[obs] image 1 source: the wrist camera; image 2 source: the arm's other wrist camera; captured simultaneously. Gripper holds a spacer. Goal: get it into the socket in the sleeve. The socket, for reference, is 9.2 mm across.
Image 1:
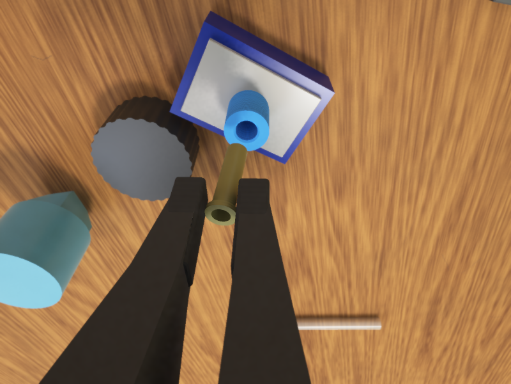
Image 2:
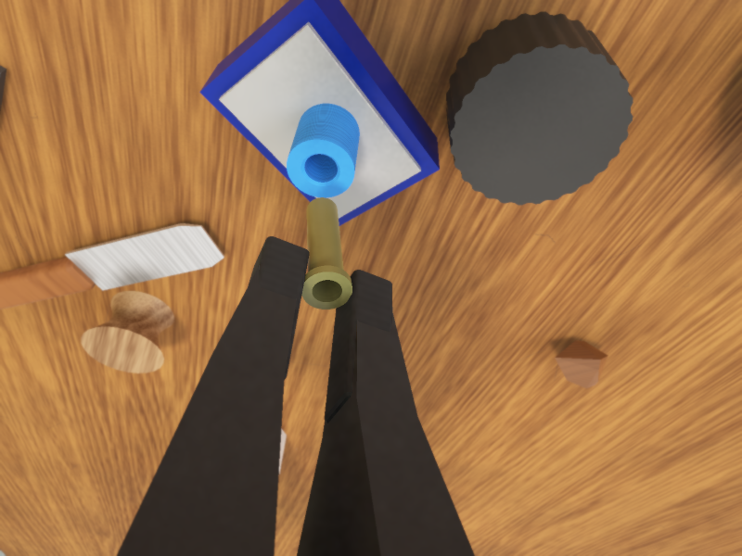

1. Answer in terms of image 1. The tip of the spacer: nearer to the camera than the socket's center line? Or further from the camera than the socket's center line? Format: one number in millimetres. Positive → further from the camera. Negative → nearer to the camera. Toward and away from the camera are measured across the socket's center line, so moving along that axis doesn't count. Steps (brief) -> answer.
Image 1: tip at [237, 151], socket at [246, 131]
Image 2: tip at [322, 210], socket at [320, 170]
Let g be the gap along the axis, d the offset away from image 1's camera, and s the offset to the right in image 1
s ≈ -2.8 mm
In image 1 it looks 7.5 mm out along the axis: 0.49 g + 0.87 d + 0.02 s = 7.5
In image 2 it looks 9.8 mm out along the axis: 0.57 g - 0.78 d - 0.25 s = 9.8
Solving: g = 15.7 mm, d = -0.2 mm
=> -0.2
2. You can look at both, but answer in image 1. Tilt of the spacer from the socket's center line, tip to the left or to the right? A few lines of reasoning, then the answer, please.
Tip at [237, 151]
30 mm back along its center line: [221, 213]
If it were straight, that would be at [230, 204]
The difference has a component of 8.4 px to the left
At about 3.22 px/mm, that's 8.4 / 3.22 = 2.6 mm
Its rear end leans asin(2.6 / 30) = 5° that way, so its tip points to the right
=> Right
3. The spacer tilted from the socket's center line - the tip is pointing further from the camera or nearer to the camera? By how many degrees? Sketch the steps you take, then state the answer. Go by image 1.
If it were straight, the spacer would be seen about 33° from end-on
It's seen about 43° from end-on
Its rear end leans 43 - 33 = 10° further from the camera, so its tip points nearer to the camera
=> Nearer, 10°
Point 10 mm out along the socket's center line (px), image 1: [245, 144]
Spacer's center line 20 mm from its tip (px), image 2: [325, 259]
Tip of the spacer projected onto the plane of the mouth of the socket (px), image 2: [329, 175]
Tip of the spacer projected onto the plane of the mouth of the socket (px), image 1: [239, 130]
